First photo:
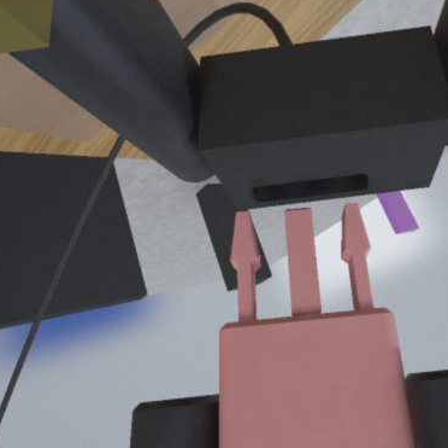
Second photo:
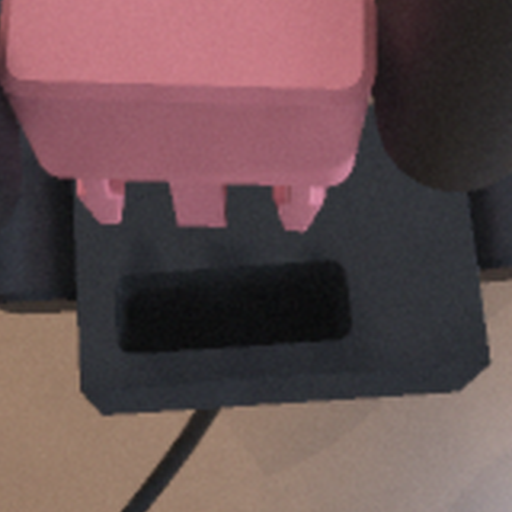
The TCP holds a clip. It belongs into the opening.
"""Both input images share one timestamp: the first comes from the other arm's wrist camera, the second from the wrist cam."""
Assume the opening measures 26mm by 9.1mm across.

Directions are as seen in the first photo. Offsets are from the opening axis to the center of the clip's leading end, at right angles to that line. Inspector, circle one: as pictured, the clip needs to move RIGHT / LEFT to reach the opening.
Right
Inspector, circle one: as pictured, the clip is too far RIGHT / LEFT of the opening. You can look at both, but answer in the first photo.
Left
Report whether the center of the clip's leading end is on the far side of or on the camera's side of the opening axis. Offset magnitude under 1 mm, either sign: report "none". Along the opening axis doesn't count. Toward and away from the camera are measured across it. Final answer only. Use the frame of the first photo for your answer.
camera's side
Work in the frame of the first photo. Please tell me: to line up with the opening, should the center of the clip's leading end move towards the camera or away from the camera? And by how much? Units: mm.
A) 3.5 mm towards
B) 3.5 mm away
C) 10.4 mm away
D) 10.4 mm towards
C
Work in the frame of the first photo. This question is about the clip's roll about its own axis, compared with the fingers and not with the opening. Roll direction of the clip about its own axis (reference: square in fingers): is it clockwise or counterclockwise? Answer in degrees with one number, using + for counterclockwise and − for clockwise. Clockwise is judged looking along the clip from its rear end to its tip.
-10
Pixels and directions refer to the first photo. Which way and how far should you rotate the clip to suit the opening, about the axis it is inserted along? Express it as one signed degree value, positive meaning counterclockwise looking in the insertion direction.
+7°
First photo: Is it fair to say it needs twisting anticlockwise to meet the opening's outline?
Yes
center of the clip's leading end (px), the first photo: x=297, y=214
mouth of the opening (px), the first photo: x=309, y=188
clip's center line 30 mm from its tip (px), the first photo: x=313, y=395
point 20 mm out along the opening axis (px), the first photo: x=318, y=282
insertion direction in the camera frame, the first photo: [-0.10, -0.89, 0.45]
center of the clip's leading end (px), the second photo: x=203, y=192
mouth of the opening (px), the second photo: x=231, y=306
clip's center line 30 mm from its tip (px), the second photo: x=189, y=80
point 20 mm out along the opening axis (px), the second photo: x=228, y=261
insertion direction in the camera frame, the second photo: [0.07, 0.29, 0.95]
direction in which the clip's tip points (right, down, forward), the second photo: [0.07, 0.29, 0.95]
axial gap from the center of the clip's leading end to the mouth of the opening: 9.2 mm
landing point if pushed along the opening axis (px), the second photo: x=206, y=217
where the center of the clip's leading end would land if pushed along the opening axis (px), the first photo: x=293, y=170
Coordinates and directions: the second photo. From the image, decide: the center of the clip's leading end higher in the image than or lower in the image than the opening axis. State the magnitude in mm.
higher, 10.4 mm
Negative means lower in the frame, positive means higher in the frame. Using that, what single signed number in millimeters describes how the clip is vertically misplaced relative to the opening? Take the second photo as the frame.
+10.4 mm
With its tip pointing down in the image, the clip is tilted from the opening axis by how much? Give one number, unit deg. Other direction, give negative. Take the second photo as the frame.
0
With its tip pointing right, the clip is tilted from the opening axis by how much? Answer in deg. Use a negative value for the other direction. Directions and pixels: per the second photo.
0
